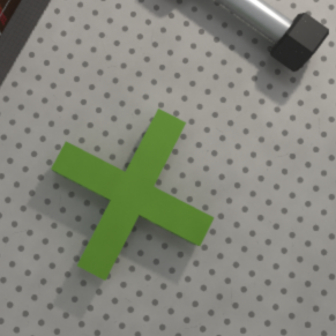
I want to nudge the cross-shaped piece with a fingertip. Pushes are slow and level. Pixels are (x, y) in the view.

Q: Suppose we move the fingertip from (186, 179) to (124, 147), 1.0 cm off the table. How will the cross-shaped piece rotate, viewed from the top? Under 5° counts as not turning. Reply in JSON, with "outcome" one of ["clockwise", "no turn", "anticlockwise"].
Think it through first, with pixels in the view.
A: In the view, it goes mostly left.
The center of mass is at (131, 194).
The push's line passes above the center of mass.
Pushing left, above the center of mass, turns it counterclockwise.
Answer: {"outcome": "anticlockwise"}
